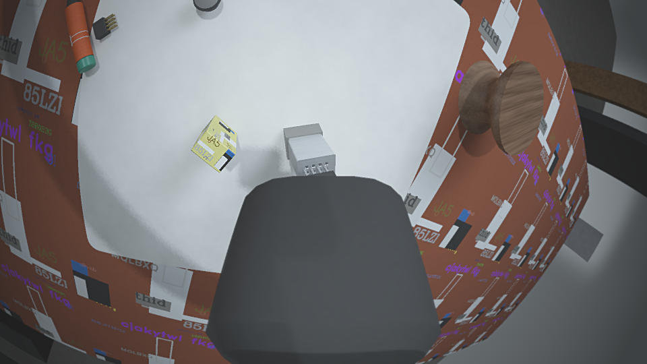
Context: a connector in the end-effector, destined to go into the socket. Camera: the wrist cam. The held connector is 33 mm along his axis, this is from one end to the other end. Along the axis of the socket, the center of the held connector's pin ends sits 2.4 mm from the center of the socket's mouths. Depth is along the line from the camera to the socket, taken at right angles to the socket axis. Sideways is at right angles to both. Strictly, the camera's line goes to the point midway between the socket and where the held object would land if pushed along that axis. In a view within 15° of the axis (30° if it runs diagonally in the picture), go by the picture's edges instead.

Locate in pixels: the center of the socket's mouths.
[316, 168]
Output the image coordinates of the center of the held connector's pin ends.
[314, 170]
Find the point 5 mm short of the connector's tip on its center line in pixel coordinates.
[316, 174]
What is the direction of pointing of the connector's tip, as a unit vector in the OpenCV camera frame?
[-0.31, -0.58, 0.75]
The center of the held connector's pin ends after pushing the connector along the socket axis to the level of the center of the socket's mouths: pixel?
[313, 168]
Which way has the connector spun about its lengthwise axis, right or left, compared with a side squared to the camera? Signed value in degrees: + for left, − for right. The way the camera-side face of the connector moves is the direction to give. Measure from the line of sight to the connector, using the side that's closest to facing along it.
-20.5
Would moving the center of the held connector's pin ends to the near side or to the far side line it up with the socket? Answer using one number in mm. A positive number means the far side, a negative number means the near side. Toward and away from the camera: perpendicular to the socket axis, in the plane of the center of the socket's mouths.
+1.0
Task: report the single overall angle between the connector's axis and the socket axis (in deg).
0.0
